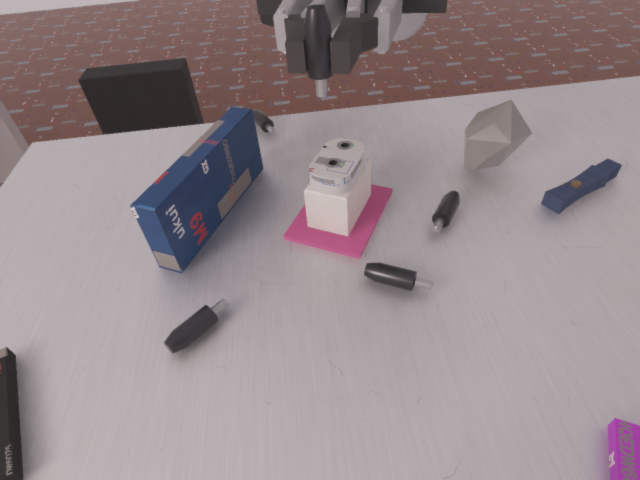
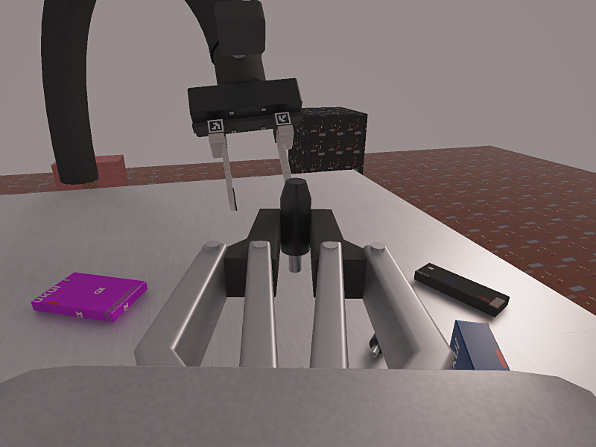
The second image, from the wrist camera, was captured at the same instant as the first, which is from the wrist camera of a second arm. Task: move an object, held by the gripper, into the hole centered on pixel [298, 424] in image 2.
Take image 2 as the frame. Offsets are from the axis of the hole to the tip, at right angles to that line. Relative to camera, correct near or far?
Near
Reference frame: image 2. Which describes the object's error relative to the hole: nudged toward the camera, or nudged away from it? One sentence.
It's nudged away from the camera.
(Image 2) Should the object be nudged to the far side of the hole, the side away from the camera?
No
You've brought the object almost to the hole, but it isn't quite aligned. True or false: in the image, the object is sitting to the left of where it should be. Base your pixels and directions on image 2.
True
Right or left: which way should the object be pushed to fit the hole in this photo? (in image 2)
It should be pushed to the right.
